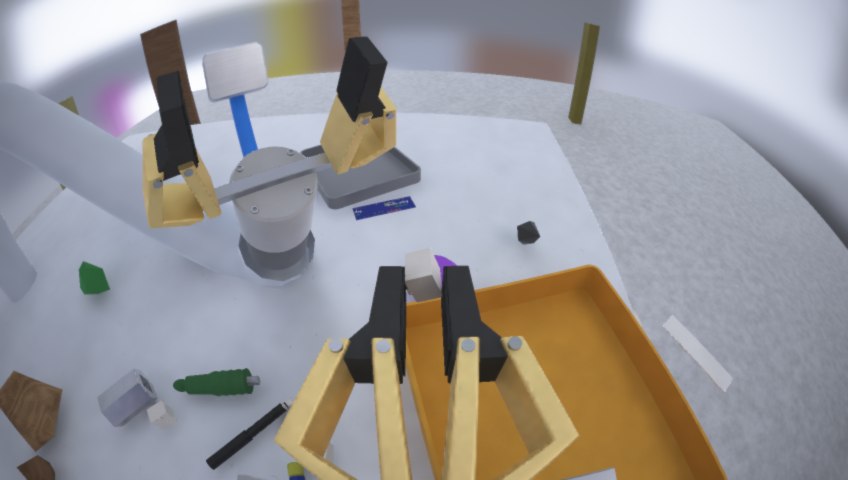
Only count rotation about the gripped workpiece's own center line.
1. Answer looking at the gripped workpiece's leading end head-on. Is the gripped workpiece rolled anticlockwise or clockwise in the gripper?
Clockwise
